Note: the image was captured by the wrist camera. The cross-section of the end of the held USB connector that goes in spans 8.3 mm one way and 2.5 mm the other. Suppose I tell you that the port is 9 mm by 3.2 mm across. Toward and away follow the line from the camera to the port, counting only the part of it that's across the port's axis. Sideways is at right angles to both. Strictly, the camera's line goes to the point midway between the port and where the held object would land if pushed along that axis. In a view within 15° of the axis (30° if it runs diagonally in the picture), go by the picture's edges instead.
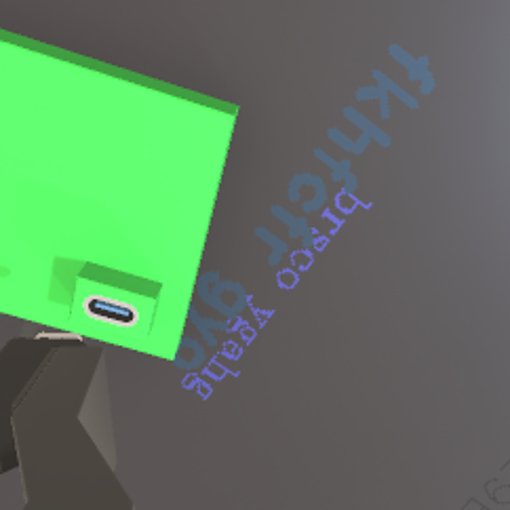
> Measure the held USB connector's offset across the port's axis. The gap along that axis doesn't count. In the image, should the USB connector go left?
No
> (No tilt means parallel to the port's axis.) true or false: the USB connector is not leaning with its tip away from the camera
false
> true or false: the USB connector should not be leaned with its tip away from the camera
true
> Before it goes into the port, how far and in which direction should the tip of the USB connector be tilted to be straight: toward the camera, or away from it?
2° toward the camera
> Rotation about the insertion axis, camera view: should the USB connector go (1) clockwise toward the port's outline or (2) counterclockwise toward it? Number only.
1
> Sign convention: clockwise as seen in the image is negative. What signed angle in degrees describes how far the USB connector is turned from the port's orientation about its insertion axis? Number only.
17
